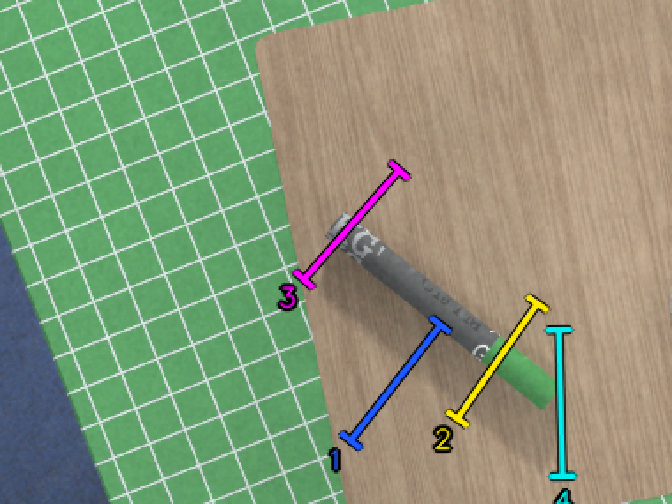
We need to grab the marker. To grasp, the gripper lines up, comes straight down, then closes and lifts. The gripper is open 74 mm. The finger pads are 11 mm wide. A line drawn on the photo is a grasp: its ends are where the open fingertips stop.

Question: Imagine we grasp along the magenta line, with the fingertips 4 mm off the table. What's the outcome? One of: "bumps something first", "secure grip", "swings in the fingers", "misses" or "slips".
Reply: secure grip
